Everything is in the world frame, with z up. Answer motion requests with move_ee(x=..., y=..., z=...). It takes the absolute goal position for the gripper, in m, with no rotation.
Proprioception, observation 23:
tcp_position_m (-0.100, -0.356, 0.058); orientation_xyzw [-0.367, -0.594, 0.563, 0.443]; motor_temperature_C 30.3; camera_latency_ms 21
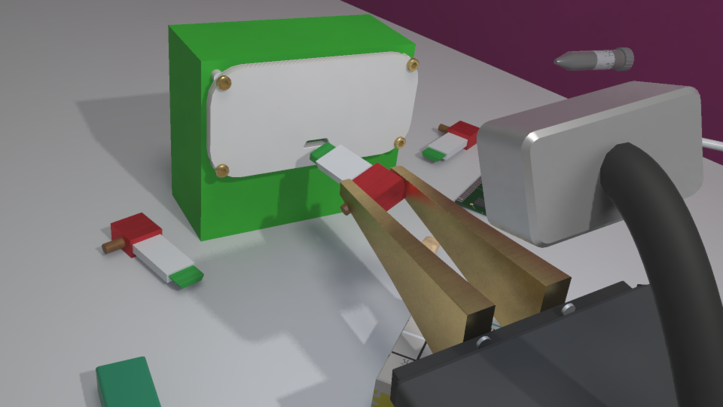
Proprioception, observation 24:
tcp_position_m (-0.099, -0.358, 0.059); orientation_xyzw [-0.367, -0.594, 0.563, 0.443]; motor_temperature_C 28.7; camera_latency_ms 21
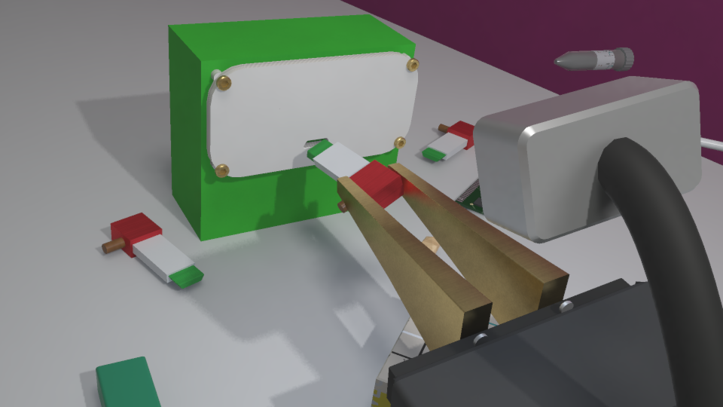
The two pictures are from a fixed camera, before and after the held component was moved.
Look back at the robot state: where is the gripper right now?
(-0.099, -0.358, 0.059)
